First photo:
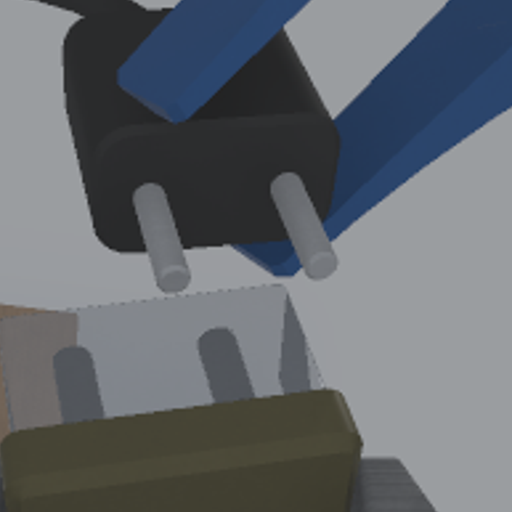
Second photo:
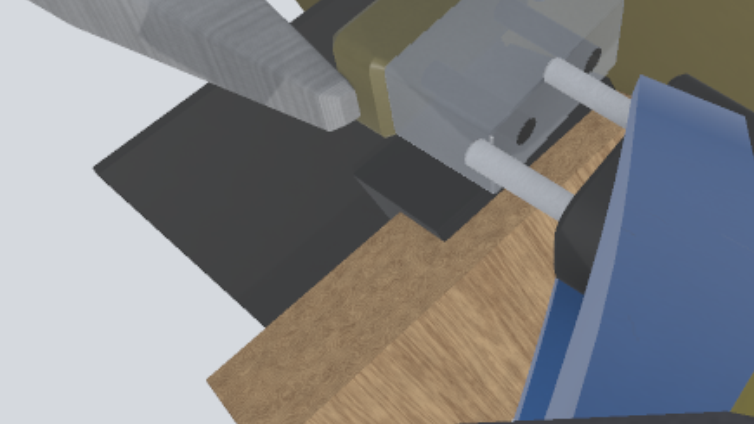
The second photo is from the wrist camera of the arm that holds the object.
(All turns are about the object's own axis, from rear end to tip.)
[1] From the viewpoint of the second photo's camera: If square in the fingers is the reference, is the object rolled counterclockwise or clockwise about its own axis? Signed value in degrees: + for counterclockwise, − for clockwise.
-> 31.9
